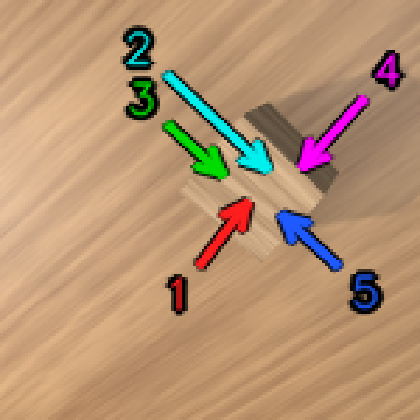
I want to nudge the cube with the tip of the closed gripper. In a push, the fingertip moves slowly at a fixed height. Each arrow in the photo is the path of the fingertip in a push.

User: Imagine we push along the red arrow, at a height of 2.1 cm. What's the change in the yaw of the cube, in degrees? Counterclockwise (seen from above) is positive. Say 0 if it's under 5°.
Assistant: 0
